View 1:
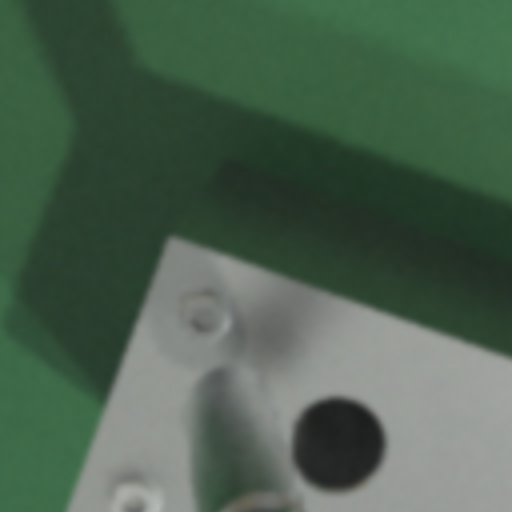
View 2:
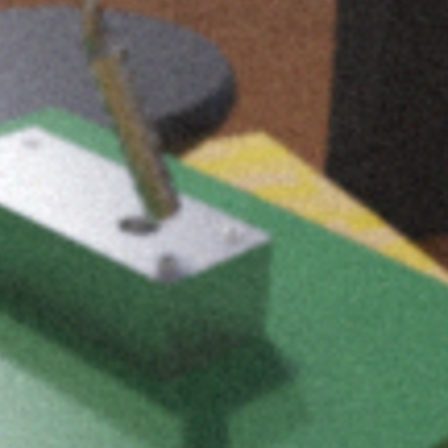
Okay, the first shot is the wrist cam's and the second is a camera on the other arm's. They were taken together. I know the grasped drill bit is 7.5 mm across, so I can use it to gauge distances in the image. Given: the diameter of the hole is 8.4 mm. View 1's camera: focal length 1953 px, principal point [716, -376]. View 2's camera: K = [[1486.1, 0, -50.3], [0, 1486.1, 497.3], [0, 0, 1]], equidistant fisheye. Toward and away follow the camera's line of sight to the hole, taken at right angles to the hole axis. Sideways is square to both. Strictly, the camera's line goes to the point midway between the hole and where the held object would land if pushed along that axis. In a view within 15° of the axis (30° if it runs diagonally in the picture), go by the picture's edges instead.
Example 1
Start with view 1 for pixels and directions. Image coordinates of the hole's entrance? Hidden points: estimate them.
[336, 445]
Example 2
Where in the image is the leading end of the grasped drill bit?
[227, 408]
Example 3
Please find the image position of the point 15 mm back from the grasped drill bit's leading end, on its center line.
[239, 462]
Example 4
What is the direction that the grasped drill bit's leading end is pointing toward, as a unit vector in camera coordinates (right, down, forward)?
[-0.30, 0.10, 0.95]
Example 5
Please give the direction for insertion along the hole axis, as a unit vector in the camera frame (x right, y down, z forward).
[-0.02, -0.05, 1.00]
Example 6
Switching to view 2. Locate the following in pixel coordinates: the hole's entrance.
[139, 225]
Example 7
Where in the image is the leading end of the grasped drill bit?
[163, 215]
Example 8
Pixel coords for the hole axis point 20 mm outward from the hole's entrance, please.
[140, 130]
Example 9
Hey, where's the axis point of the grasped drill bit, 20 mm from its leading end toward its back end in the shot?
[131, 121]
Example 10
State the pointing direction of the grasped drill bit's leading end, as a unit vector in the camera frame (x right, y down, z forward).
[0.36, 0.76, 0.55]
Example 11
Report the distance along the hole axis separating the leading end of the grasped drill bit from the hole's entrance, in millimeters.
6.9
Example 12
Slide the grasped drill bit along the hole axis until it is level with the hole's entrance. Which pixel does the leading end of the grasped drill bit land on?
[162, 248]
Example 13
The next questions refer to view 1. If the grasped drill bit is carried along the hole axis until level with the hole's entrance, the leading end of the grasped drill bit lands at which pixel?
[245, 373]
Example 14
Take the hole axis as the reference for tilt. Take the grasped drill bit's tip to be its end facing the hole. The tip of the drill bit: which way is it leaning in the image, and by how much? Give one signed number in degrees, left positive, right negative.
11°
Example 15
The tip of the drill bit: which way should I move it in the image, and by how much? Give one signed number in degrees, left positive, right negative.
-11°
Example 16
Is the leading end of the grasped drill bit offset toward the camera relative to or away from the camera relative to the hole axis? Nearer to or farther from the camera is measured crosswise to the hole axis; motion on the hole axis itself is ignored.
Toward
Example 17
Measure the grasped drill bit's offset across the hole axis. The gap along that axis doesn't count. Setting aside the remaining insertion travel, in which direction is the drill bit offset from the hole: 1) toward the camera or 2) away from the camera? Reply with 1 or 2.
1
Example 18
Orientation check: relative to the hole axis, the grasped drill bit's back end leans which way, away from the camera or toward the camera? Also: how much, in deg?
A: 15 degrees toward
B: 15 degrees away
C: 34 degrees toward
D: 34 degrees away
A
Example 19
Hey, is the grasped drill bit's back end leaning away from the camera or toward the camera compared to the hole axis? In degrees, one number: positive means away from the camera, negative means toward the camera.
-15
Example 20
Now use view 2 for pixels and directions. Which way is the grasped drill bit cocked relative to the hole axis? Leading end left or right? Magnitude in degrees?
18 degrees right
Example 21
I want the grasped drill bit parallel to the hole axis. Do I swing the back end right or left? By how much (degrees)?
18 degrees right
